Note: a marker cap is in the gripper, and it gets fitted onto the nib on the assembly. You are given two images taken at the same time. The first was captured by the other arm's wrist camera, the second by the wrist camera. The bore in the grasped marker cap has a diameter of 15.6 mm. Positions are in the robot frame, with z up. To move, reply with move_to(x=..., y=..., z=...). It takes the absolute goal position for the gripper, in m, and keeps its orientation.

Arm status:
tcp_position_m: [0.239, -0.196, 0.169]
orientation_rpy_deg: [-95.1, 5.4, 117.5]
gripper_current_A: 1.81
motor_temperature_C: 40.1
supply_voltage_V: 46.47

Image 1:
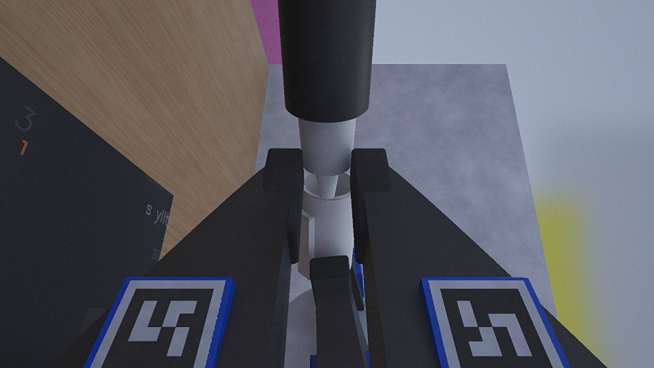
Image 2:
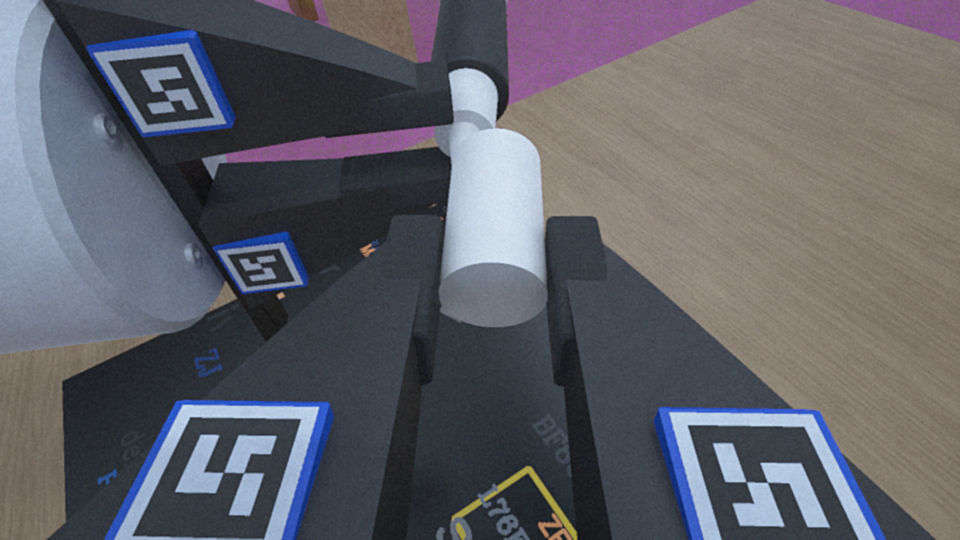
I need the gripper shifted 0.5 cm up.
move_to(x=0.239, y=-0.196, z=0.174)
